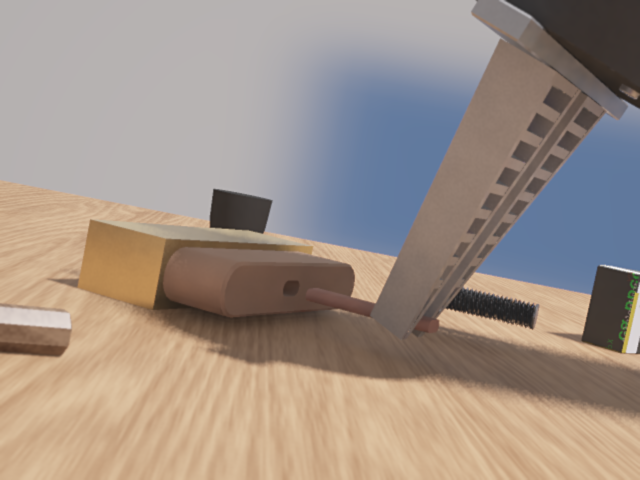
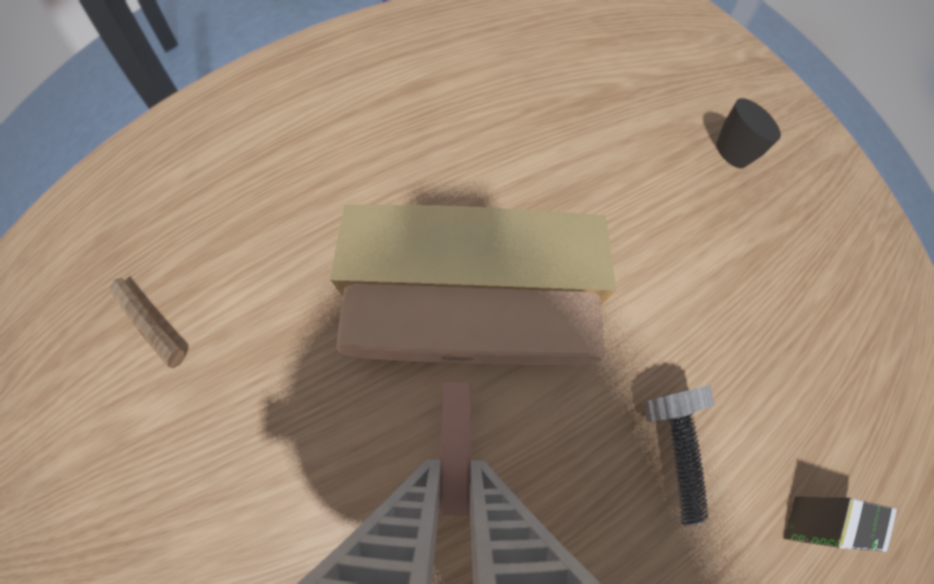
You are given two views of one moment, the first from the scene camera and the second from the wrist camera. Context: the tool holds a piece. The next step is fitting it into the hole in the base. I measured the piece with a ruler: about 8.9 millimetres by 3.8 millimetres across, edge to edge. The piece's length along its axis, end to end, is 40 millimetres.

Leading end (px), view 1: [312, 294]
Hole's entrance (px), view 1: [291, 288]
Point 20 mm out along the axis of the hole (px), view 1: [348, 303]
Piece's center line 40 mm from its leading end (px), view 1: [433, 326]
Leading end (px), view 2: [457, 383]
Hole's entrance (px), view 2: [458, 358]
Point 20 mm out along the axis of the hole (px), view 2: [456, 423]
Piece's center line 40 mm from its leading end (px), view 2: [454, 514]
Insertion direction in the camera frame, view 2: [0.03, -0.93, 0.36]
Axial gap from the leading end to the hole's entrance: 7.6 mm
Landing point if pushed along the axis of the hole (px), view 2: [458, 358]
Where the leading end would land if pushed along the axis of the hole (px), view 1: [291, 288]
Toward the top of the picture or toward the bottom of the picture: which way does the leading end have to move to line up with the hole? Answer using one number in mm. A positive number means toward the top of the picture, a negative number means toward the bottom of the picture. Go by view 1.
+0.1
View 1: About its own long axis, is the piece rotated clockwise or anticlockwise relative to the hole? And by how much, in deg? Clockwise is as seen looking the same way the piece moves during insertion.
0.0 degrees
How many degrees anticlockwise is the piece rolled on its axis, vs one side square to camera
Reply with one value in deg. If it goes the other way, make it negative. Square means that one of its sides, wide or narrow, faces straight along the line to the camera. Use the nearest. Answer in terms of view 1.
+7.9
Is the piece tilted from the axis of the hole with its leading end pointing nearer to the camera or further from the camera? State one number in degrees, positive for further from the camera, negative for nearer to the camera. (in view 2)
0.0
